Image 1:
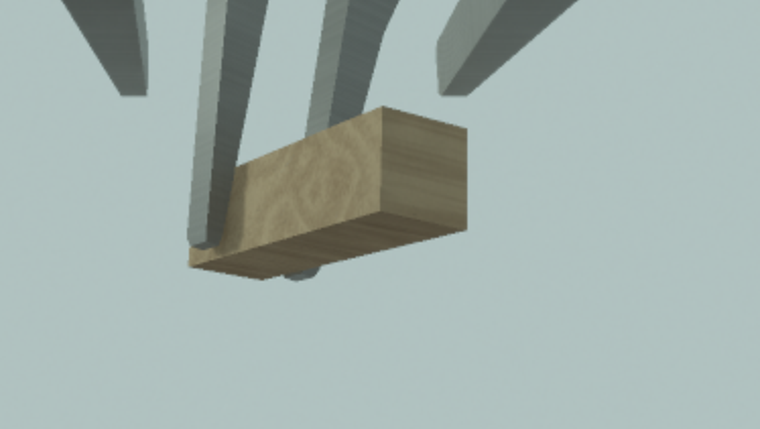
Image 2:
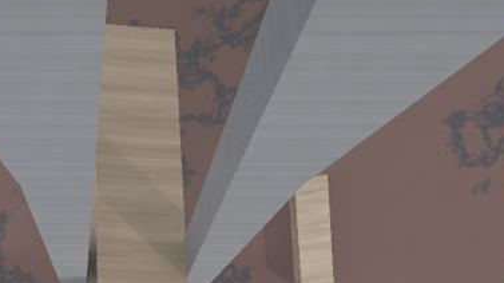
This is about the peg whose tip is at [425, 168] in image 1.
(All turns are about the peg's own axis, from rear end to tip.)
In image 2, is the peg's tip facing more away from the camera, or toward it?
away

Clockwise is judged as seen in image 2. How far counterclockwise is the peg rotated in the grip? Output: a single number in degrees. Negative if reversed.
-7

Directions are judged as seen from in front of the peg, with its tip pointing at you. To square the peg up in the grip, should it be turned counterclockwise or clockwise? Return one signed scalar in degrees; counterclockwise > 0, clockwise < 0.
-7
